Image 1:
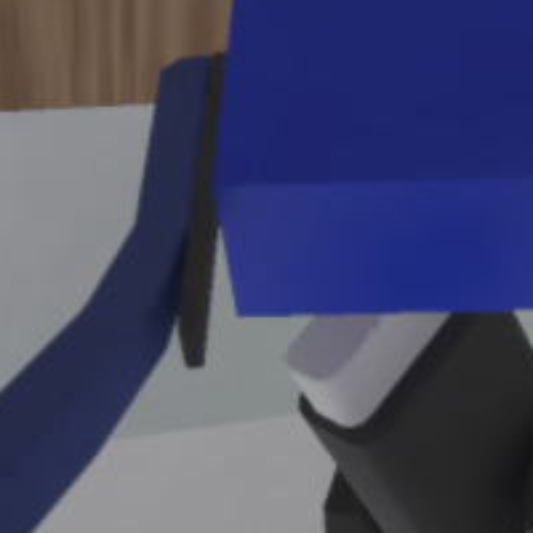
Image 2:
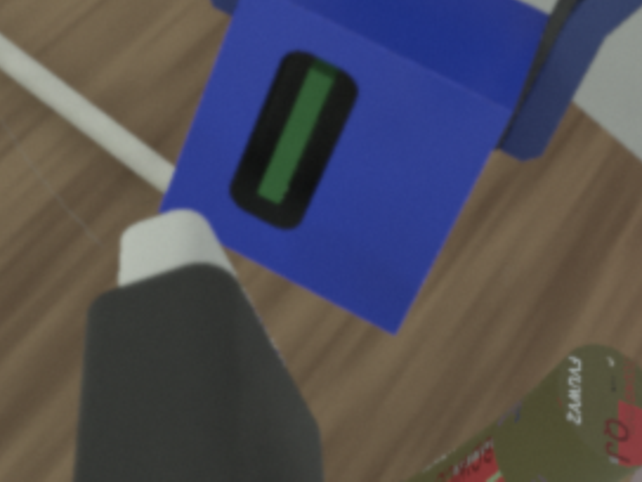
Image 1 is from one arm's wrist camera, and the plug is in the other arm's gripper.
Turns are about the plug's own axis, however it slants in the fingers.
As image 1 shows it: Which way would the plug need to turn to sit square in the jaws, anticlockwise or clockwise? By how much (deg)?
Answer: anticlockwise, 23 degrees
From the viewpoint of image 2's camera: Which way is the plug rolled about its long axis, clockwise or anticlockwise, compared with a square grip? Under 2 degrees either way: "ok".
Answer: anticlockwise
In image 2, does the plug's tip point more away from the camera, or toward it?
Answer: away
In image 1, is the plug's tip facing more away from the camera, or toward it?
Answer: toward
